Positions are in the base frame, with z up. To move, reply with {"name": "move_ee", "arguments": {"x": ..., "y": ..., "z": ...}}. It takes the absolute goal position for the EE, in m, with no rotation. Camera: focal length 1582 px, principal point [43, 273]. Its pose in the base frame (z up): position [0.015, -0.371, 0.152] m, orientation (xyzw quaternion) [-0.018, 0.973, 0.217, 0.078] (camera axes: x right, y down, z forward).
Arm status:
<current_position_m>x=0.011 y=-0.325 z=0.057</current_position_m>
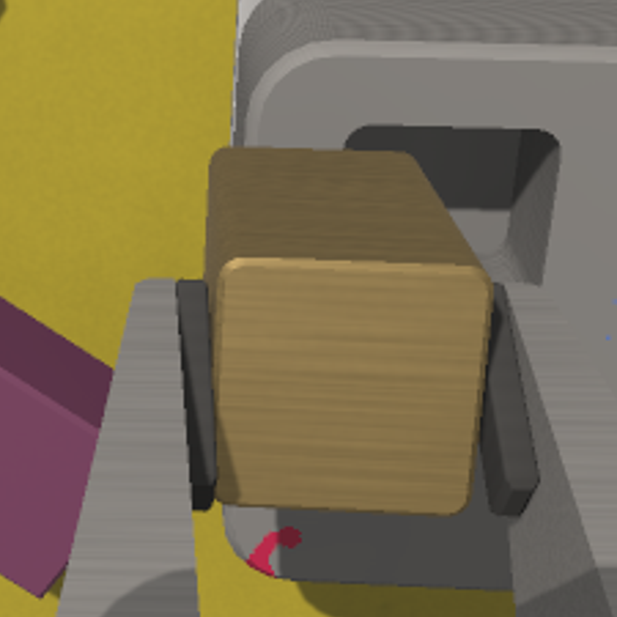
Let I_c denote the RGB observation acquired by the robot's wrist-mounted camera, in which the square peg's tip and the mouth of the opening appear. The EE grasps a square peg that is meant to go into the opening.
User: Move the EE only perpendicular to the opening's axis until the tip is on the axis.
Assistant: {"name": "move_ee", "arguments": {"x": -0.001, "y": -0.324, "z": 0.056}}

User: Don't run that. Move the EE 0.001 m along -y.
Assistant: {"name": "move_ee", "arguments": {"x": 0.011, "y": -0.326, "z": 0.057}}
